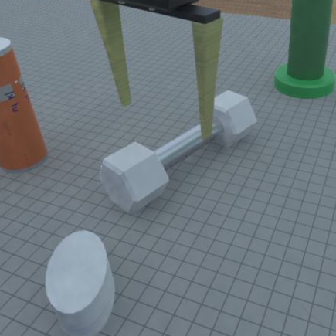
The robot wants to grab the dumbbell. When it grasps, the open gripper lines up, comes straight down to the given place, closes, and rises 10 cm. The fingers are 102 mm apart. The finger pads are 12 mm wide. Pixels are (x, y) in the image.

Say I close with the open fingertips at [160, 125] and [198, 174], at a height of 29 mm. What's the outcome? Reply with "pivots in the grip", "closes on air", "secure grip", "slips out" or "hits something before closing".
slips out
